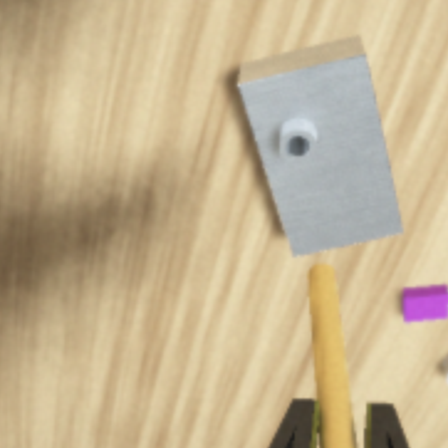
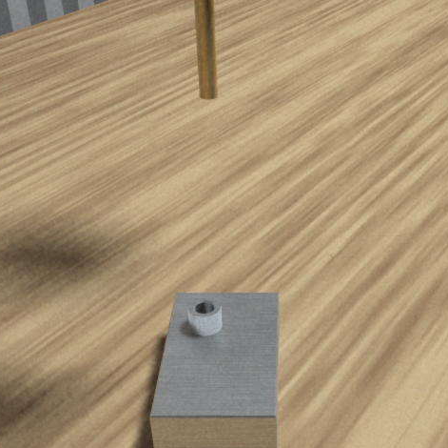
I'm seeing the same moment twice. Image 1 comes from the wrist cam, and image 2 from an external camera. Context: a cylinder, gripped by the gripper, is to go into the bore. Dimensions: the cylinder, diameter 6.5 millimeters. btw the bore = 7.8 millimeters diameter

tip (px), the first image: x=321, y=274
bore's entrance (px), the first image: x=298, y=147
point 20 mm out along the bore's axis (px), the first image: x=299, y=175
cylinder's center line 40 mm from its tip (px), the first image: x=334, y=407
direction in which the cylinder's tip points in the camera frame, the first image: [-0.05, -0.54, 0.84]
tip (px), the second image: x=208, y=96
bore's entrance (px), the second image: x=204, y=306
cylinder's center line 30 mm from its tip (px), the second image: x=204, y=8
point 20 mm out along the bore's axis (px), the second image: x=201, y=266
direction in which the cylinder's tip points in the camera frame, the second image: [-0.03, 0.81, 0.58]
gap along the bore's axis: 85.8 mm
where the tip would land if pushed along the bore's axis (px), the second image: x=220, y=292
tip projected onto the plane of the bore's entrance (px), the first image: x=308, y=118
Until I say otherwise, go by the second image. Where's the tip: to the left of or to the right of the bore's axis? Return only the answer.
right
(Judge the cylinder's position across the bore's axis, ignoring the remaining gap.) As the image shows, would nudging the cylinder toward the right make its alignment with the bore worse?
Yes
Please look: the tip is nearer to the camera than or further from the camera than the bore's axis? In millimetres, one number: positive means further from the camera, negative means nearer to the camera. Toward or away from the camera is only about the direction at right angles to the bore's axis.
8.9
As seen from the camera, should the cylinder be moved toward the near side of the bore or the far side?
near
